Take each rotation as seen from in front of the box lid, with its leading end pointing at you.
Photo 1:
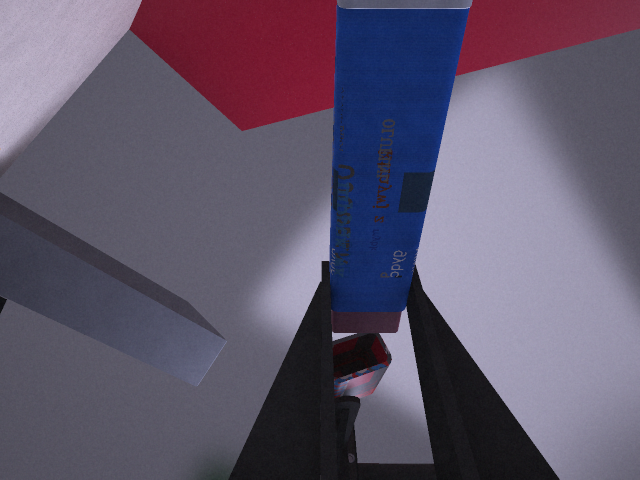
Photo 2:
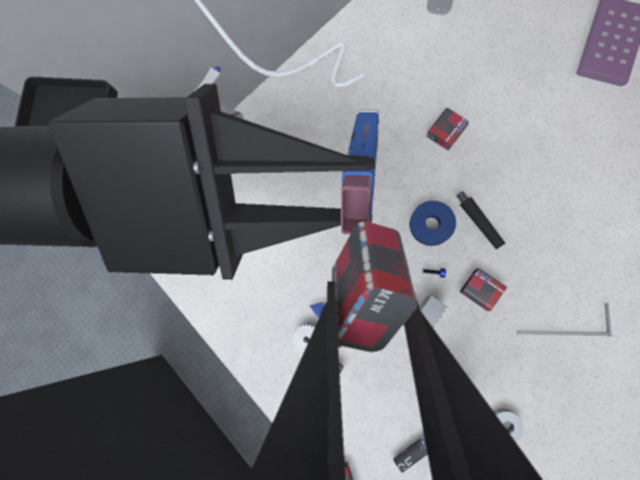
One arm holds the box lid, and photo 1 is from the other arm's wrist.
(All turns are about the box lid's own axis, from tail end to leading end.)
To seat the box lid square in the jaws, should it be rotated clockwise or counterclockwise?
Clockwise
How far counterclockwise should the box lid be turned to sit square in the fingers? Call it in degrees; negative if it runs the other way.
-20
